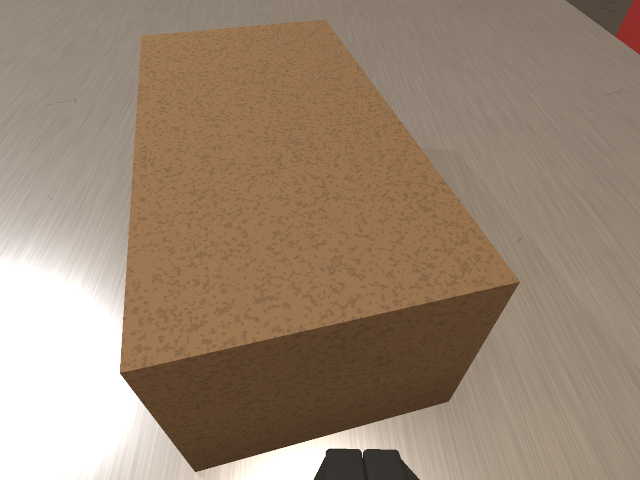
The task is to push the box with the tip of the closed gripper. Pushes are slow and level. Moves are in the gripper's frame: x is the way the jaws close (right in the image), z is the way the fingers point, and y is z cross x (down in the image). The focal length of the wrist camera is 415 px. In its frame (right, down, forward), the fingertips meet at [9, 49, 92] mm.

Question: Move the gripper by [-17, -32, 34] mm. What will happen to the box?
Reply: It slides along with almost no turn.

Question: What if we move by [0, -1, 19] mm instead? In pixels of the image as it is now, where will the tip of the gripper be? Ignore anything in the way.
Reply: [355, 417]

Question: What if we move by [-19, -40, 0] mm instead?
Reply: [279, 284]

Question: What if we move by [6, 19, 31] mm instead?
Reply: [370, 463]

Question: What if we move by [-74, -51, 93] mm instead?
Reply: [173, 219]
